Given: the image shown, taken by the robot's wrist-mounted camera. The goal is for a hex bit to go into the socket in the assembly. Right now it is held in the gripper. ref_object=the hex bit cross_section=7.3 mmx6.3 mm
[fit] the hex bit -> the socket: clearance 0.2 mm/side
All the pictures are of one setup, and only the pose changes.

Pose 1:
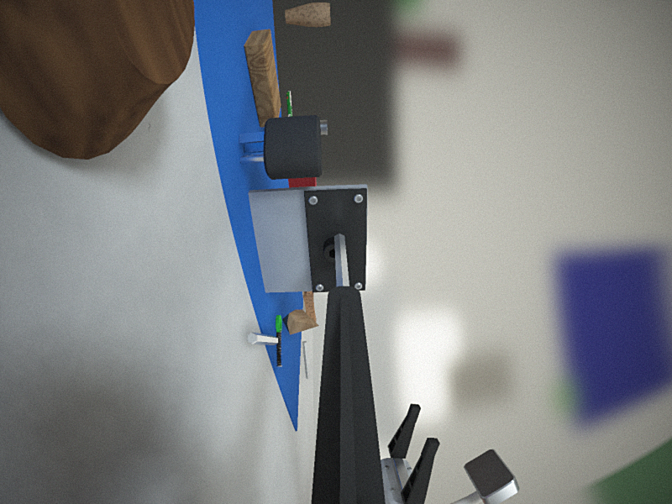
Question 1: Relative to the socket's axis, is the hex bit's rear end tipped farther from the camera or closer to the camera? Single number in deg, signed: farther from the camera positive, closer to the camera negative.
1
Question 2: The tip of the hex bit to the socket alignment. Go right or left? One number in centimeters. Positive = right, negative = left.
-0.38
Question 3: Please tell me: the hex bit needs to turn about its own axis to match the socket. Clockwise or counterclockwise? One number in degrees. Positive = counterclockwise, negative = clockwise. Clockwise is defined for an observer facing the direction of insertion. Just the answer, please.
0
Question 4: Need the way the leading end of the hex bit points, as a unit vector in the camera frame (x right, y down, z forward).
[-0.03, -0.54, 0.84]

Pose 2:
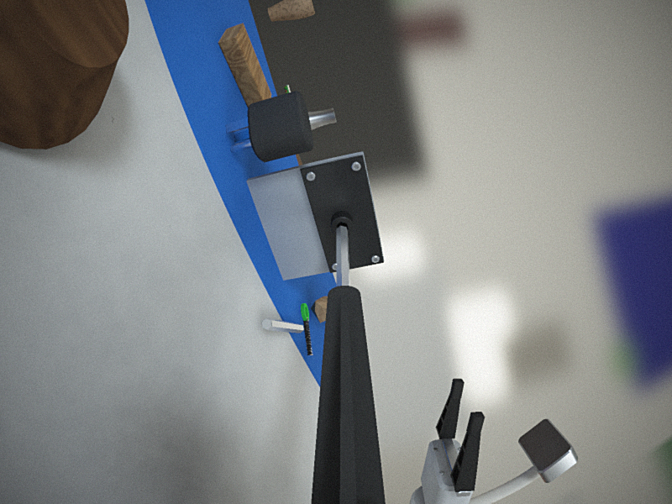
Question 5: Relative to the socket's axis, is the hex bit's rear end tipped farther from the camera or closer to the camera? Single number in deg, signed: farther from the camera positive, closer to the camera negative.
6
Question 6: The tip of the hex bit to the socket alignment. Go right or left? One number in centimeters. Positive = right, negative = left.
0.01
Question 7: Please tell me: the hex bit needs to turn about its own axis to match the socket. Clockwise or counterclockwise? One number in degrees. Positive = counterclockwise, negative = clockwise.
0
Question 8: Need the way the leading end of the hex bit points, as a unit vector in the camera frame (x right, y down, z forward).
[0.00, -0.61, 0.79]
